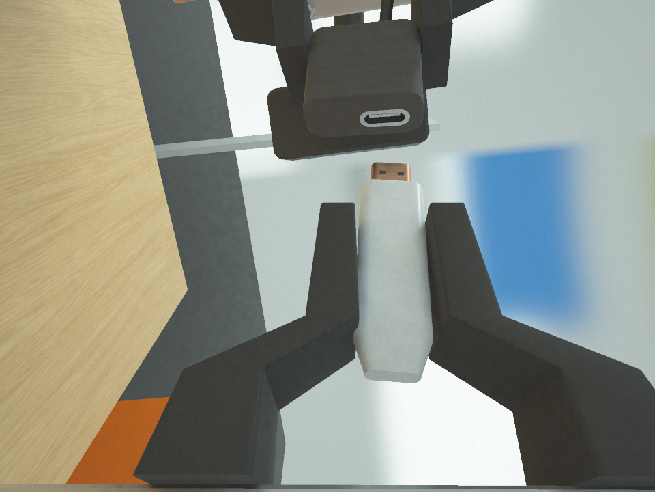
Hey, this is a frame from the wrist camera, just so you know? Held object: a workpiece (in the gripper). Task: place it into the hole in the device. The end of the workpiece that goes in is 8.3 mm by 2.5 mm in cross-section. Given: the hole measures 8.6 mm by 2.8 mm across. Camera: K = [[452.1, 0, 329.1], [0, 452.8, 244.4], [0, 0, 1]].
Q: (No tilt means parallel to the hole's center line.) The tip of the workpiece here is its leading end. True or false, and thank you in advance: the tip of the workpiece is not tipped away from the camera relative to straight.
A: False

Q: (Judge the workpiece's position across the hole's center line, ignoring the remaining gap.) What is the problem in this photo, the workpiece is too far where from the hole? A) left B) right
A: B

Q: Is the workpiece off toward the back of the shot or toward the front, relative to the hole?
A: Toward the back

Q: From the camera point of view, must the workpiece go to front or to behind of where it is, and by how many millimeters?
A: To front, 4.4 mm

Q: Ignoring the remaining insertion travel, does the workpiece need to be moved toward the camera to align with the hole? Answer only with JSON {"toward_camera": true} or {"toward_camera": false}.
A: {"toward_camera": true}

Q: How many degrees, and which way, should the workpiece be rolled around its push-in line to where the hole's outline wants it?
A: 9° counterclockwise.

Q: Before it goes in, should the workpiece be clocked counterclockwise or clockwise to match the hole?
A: counterclockwise
